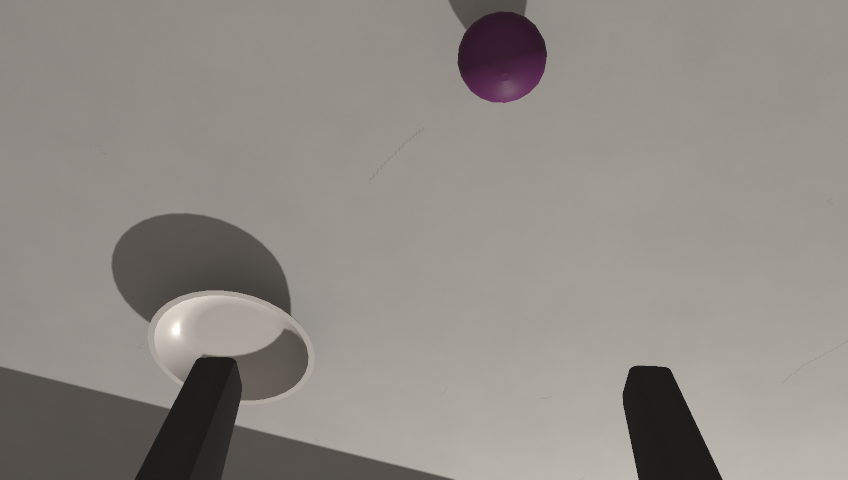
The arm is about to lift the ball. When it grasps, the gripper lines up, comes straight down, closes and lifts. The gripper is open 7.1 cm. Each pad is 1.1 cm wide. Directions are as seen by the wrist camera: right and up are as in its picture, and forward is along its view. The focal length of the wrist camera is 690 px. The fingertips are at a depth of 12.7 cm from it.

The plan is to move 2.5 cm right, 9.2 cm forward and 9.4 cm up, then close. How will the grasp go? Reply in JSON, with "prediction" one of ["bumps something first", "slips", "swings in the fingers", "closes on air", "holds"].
{"prediction": "slips"}

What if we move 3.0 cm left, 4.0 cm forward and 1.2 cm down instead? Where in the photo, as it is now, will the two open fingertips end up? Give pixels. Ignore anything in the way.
[160, 393] and [453, 399]

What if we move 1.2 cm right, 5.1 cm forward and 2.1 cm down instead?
[338, 416] and [614, 422]

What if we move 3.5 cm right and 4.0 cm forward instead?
[427, 342] and [722, 348]
